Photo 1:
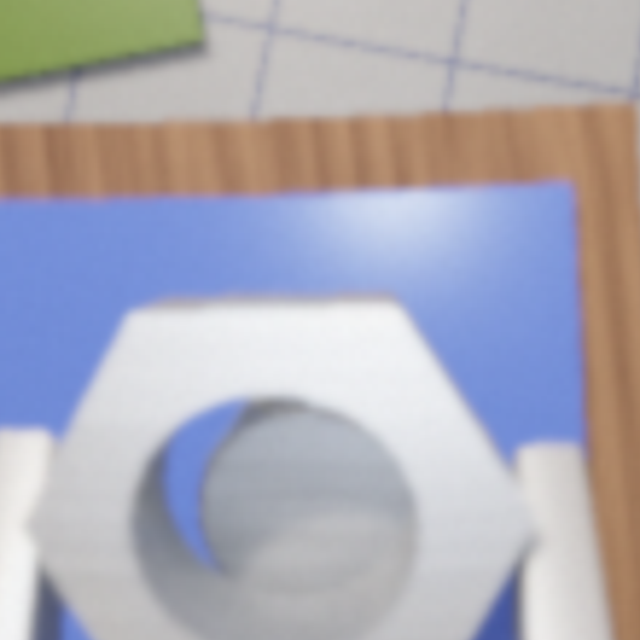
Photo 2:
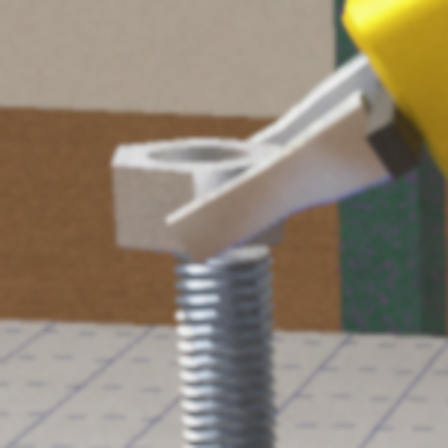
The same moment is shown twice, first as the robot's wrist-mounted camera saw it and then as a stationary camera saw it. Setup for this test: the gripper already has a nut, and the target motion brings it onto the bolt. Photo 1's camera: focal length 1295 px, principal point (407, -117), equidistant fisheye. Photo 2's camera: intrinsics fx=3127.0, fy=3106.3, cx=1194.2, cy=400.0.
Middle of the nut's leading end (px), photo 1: (289, 480)
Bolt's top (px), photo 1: (306, 513)
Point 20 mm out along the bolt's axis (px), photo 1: (288, 582)
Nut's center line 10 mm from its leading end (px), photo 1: (280, 508)
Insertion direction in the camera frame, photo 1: [-0.01, 0.23, 0.97]
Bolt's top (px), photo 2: (223, 250)
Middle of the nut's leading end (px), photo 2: (202, 235)
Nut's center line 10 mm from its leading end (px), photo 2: (200, 188)
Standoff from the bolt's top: 3.5 mm
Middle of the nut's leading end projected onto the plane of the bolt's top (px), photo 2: (203, 252)
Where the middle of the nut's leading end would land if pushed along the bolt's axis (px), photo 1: (293, 471)
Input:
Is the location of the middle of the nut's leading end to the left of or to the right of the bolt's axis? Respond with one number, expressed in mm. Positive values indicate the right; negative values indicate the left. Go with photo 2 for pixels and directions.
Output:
-3.9
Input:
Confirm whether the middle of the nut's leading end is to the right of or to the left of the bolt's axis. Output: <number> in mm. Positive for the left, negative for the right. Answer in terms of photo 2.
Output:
+3.9
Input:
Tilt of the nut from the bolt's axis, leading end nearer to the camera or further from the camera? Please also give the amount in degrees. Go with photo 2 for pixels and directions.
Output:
0.7° nearer
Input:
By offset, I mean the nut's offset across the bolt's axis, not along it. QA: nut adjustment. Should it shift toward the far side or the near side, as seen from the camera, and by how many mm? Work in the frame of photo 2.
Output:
Far side, 0.8 mm
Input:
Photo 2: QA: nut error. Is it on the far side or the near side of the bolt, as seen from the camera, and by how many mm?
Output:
Near side, 0.8 mm
